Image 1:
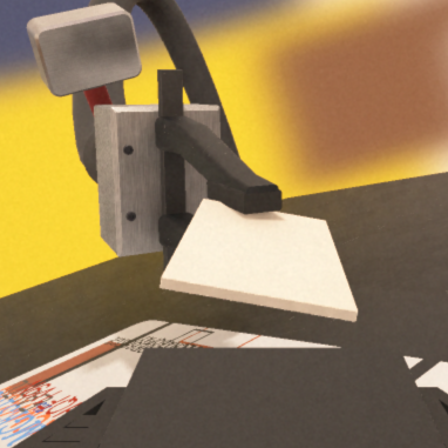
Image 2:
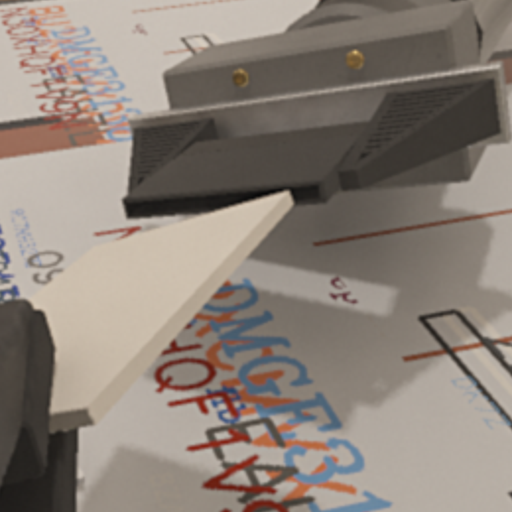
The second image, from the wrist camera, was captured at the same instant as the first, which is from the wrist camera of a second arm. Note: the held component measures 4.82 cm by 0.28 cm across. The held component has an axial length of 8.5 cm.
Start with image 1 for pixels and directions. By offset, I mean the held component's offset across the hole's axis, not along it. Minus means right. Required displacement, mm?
-3.2 mm
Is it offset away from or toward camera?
Toward
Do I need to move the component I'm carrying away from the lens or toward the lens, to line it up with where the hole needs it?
I need to move it away from the lens.
